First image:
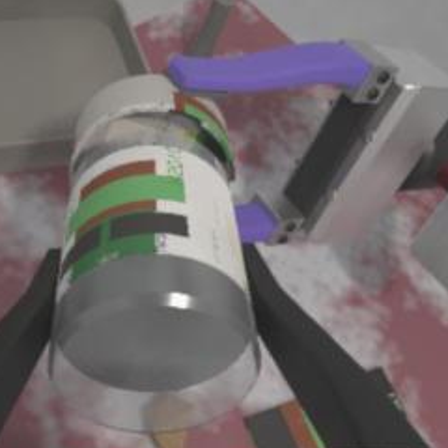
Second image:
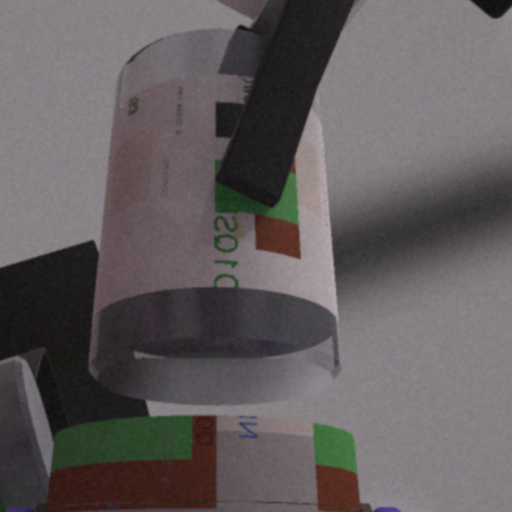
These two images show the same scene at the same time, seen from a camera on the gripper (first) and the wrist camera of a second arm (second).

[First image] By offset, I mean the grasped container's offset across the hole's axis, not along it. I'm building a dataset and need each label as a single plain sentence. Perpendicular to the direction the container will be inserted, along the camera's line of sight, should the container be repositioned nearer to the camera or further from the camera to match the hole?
It should be repositioned further from the camera.
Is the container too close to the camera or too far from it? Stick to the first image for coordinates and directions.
Too close
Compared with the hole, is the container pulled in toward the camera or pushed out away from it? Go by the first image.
Pulled in
